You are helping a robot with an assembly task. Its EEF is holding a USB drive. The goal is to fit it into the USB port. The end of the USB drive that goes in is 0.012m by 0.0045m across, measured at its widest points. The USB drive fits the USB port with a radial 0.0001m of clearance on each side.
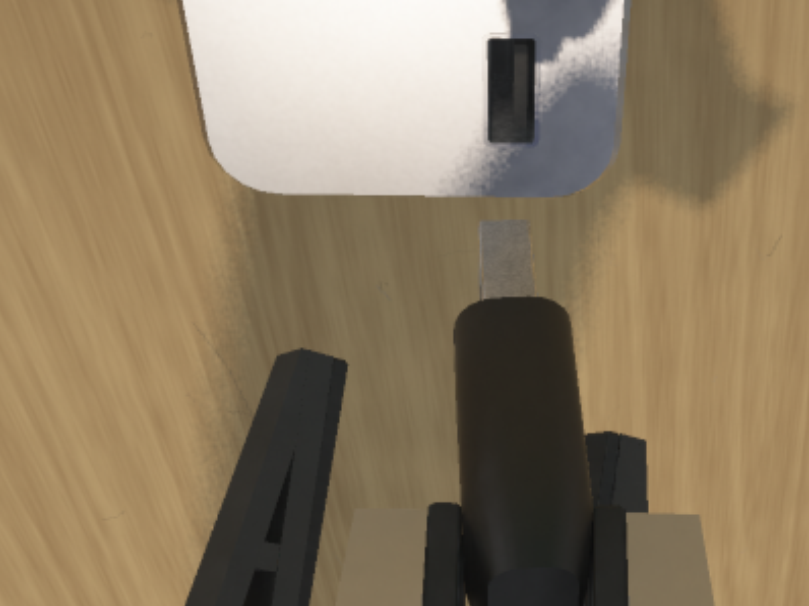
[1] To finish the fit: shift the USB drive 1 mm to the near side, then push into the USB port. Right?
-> Not yet. Swing the USB drive's back end 5° left, pivoting on its tip. Then make that move, and guide it straight in.
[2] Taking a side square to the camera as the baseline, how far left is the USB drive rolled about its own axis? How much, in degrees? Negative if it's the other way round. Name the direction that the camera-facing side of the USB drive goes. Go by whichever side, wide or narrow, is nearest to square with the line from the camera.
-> -4
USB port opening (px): [511, 92]
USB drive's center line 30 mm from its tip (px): [525, 532]
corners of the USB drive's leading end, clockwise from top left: [477, 219], [529, 217], [527, 319], [479, 321]
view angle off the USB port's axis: 35°
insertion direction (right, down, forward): [0.03, -0.79, 0.61]
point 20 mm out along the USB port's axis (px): [506, 223]
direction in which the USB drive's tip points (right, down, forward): [-0.06, -0.79, 0.61]
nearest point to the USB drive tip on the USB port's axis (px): [505, 265]
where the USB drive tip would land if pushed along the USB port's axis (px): [509, 98]
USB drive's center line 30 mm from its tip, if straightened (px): [494, 532]
